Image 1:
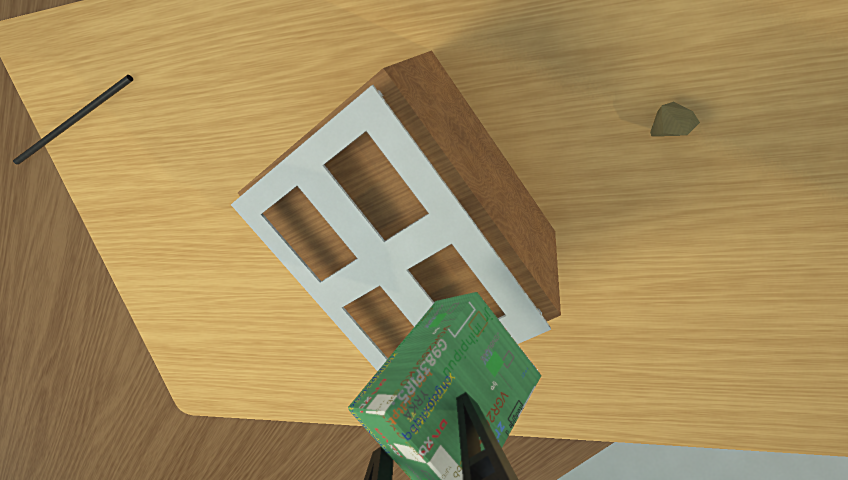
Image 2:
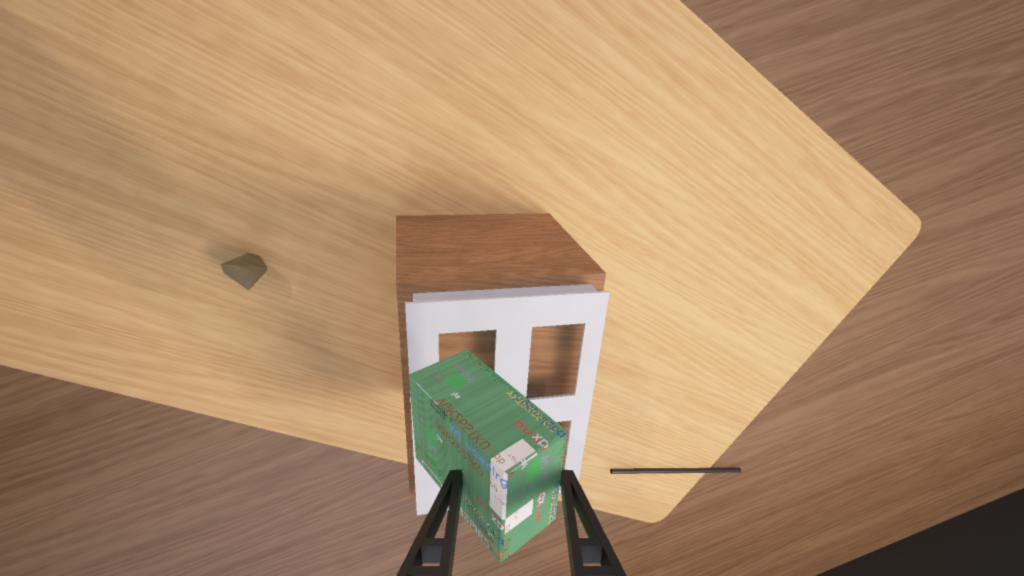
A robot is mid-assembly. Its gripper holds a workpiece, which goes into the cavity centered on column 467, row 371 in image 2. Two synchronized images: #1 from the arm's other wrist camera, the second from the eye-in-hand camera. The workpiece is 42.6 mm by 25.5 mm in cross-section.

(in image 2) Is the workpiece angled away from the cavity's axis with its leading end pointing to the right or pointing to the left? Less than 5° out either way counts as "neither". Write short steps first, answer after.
Leading end at (439, 403)
50 mm back along its center line: (522, 487)
If it were straight, that would be at (453, 511)
The difference has a component of 73.0 px to the right
At about 3.2 px/mm, that's 73.0 / 3.2 = 22.8 mm
Its tail end leans asin(22.8 / 50) = 27° that way, so its leading end points to the left
Answer: Left
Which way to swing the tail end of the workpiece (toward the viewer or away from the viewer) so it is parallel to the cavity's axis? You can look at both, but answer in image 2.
Toward
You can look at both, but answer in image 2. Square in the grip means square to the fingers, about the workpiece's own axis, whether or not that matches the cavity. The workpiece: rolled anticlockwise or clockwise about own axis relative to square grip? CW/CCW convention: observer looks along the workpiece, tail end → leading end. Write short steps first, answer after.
Across its leading end, its midline runs from (413, 416) to (464, 391)
Square in the fingers, that would run from (413, 417) to (464, 389)
So it's rolled about 3° clockwise
Answer: Clockwise
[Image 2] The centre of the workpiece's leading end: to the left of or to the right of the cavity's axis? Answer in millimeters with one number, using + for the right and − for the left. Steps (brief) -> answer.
Leading end at (439, 403), cavity at (467, 371)
Gap along the axis ≈ 31.2 mm
Pushed straight in, it lands at (434, 358)
Its miss has a component of 30.5 px to the left
Scale that way ≈ 2.18 px/mm
Offset = 30.5 / 2.18 = 14.0 mm
Answer: -14.0
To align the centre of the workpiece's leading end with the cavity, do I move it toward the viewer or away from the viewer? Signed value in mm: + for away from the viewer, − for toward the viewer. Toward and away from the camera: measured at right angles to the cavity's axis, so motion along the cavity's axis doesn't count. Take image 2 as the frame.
+10.9
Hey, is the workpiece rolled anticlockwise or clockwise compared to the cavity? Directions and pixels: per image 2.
Anticlockwise
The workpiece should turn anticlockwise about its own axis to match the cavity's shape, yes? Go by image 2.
No
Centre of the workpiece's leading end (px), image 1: (487, 335)
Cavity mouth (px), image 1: (456, 292)
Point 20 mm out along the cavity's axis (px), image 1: (448, 318)
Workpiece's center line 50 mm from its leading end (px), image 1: (414, 442)
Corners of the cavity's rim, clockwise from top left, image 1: (406, 270), (451, 243), (506, 315), (460, 337)
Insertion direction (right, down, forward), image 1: [0.22, -0.43, 0.87]
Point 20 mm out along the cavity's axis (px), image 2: (473, 398)
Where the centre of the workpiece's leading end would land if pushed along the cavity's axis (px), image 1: (494, 293)
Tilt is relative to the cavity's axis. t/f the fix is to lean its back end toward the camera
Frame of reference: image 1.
true
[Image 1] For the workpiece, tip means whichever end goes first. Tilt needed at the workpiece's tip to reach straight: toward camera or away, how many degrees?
Away, 20°
